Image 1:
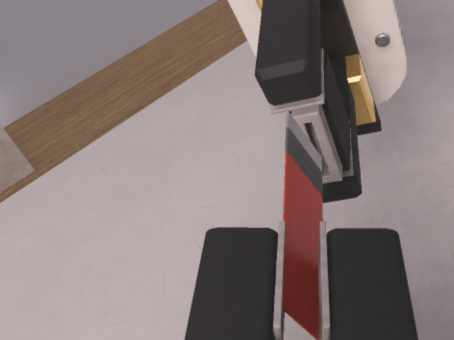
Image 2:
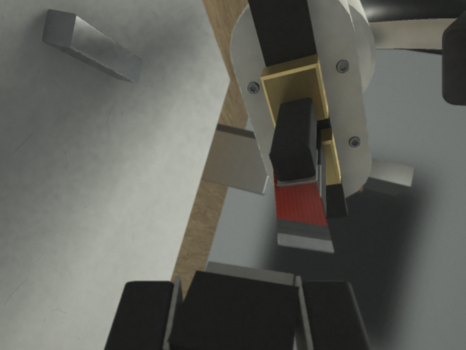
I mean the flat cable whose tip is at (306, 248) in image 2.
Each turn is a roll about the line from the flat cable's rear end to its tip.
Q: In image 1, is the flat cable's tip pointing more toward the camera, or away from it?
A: away
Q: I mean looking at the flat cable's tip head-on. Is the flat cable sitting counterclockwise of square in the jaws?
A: no
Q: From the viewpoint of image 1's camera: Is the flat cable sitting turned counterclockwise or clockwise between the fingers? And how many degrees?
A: counterclockwise, 27°
